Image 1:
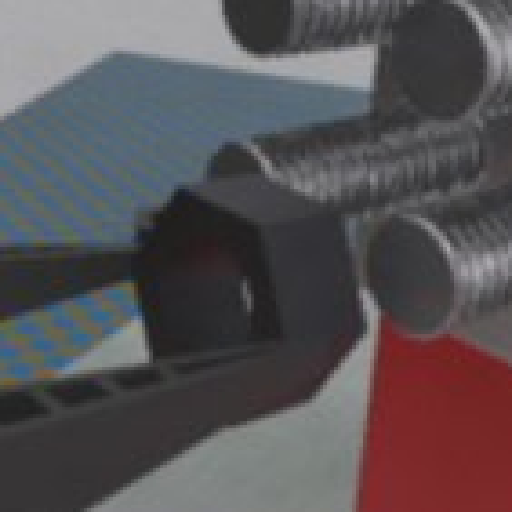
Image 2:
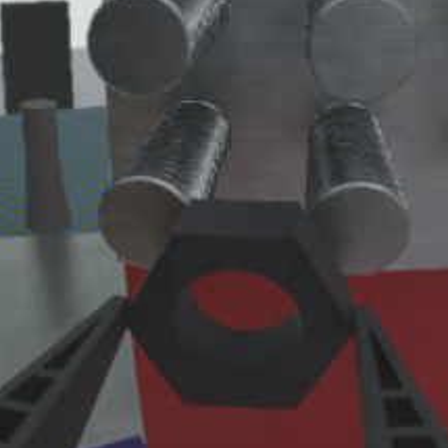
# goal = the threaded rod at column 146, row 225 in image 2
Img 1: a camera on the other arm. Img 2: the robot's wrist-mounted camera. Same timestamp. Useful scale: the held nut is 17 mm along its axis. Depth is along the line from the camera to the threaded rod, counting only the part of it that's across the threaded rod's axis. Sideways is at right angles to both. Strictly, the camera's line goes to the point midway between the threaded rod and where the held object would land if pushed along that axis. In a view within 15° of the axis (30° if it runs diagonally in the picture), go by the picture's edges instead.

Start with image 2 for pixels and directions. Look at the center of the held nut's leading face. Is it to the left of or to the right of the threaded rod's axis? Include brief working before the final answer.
Leading end at x=246, y=282, threaded rod at x=146, y=225
Gap along the axis ≈ 5.5 mm
Pushed straight on, it lands at x=248, y=267
Its miss has a component of 111.4 px right
Scale that way ≈ 5.43 px/mm
Offset = 111.4 / 5.43 = 20.5 mm
Answer: right
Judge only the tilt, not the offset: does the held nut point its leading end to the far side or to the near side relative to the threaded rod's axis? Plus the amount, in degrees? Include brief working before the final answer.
If it were straight, the held nut would be seen about 30° from end-on
It's seen about 27° from end-on
Its rear end leans 30 - 27 = 3° to the near side, so its leading end points to the far side
Answer: 3° to the far side
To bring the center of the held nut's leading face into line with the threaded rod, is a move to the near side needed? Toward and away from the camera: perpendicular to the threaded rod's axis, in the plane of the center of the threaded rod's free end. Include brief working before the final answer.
Image 2: leading end at x=246, y=282, threaded rod at x=146, y=225
Image 1: leading end at x=286, y=286, threaded rod at x=238, y=196
Let g be the gap along the axis, d the offset away from image 2's camera, and s the offset to the right in image 2
s ≈ 20.5 mm
In image 2 it looks 0.6 mm out along the axis: 0.48 g + 0.87 d - 0.14 s = 0.6
In image 1 it looks -4.2 mm out along the axis: 0.77 g + 0.46 d - 0.44 s = -4.2
Solving: g = 5.8 mm, d = 0.8 mm
Answer: yes
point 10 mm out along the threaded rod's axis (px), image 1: x=192, y=207
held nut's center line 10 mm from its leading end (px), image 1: x=239, y=297
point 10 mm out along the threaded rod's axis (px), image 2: x=133, y=248
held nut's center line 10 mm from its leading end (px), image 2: x=240, y=307
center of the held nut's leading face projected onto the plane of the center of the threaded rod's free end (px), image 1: x=311, y=278
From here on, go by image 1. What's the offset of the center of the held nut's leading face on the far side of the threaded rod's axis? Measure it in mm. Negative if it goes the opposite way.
-12.6
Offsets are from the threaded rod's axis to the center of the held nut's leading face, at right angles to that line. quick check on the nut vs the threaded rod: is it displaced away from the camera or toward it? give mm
toward the camera, 12.6 mm
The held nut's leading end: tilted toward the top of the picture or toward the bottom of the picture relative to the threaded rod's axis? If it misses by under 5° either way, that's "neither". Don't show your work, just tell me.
neither
